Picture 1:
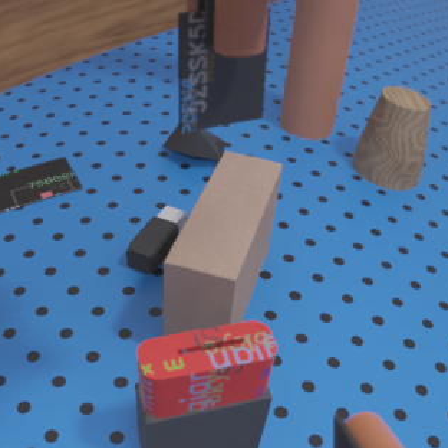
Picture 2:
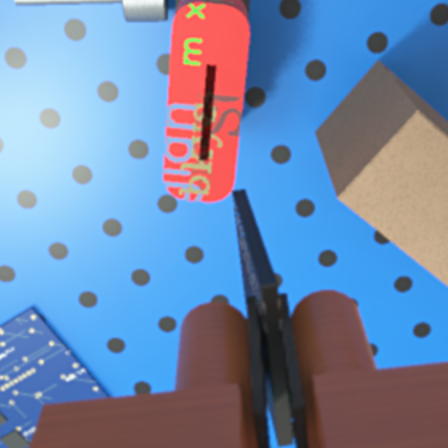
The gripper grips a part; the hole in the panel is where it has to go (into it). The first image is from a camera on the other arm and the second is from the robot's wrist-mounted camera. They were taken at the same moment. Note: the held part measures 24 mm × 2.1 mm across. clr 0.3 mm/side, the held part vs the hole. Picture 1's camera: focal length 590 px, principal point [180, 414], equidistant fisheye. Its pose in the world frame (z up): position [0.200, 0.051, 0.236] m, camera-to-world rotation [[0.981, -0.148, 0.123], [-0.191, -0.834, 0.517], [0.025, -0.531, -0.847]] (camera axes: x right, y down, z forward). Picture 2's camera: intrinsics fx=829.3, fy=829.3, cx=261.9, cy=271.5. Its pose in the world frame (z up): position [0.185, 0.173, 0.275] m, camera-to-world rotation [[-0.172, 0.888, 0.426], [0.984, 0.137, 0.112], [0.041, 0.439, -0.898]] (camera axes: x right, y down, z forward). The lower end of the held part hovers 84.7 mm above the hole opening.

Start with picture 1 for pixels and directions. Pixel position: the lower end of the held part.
[221, 124]

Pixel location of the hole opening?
[211, 346]

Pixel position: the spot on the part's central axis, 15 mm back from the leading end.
[223, 71]

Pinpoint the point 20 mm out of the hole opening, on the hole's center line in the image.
[215, 308]

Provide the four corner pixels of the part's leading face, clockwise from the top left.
[178, 130], [258, 116], [262, 118], [182, 133]

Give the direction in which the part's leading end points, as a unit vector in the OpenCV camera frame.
[0.00, 0.61, 0.79]

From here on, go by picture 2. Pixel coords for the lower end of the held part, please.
[246, 259]

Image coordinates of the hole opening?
[207, 113]

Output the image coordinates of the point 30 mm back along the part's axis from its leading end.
[275, 361]

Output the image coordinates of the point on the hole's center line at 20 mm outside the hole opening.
[206, 137]

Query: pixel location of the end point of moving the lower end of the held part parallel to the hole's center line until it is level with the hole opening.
[238, 115]

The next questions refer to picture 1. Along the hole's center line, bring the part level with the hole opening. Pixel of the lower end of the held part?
[204, 330]

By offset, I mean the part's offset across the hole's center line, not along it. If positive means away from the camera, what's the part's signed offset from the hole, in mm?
+7.0 mm

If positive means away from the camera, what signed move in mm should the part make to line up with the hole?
-7.0 mm

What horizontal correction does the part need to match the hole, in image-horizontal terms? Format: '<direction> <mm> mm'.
right 3.0 mm

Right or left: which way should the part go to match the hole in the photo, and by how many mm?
Right, 3.0 mm

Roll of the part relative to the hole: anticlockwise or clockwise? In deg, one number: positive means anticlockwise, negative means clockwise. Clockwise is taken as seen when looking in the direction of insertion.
12

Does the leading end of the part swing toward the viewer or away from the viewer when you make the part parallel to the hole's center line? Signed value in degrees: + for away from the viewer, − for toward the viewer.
5

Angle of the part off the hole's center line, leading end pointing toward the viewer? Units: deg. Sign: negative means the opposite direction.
5

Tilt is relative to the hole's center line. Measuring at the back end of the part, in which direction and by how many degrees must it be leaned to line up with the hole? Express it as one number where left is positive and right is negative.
-2°
